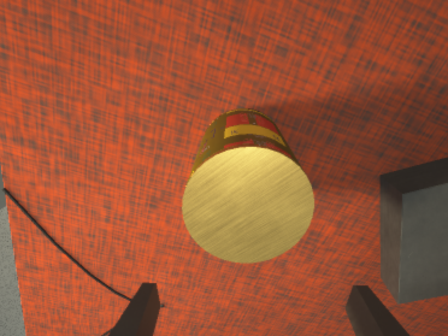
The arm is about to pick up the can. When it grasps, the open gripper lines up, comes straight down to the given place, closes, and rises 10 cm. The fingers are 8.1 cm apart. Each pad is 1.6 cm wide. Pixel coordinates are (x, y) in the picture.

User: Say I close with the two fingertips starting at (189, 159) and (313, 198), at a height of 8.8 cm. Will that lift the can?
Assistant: Yes
